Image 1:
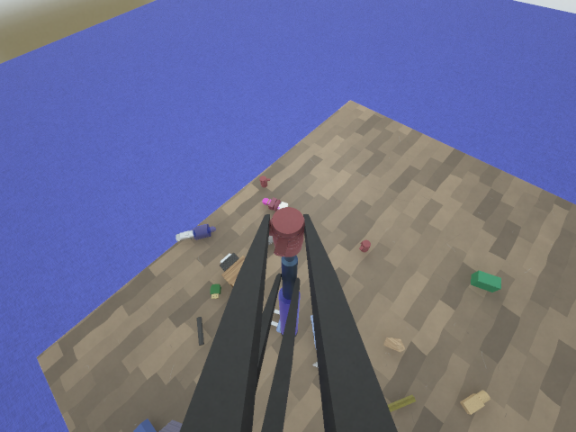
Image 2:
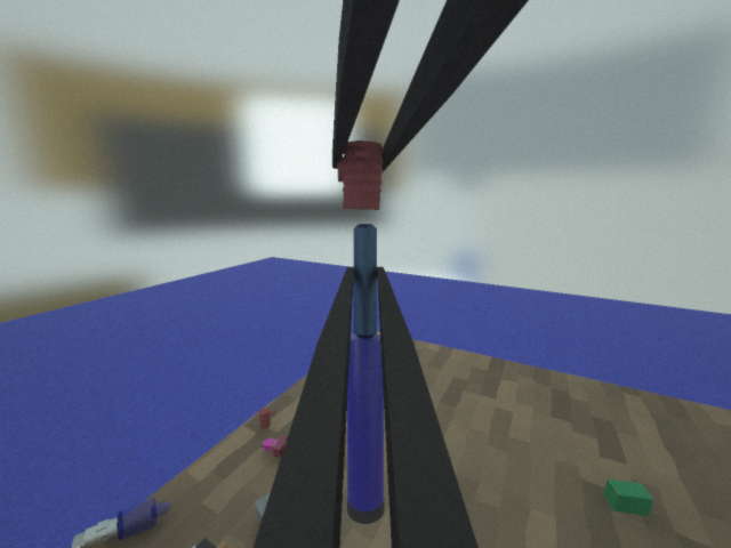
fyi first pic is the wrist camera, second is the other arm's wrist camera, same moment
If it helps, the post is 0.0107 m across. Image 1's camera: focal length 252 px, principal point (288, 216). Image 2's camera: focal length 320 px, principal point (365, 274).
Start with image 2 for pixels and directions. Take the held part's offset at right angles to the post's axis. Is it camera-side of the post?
No.
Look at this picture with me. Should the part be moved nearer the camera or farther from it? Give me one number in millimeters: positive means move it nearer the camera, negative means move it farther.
+4 mm
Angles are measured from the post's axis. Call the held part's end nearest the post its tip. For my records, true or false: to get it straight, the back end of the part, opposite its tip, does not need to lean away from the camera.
False
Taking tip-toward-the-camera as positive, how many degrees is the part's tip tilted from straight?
-9.3 degrees
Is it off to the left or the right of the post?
left
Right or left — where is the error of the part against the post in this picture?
Left
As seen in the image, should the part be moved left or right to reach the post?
Right
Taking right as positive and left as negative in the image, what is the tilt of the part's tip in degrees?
-1.9°
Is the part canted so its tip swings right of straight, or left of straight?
Left
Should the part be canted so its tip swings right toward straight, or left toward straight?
Right
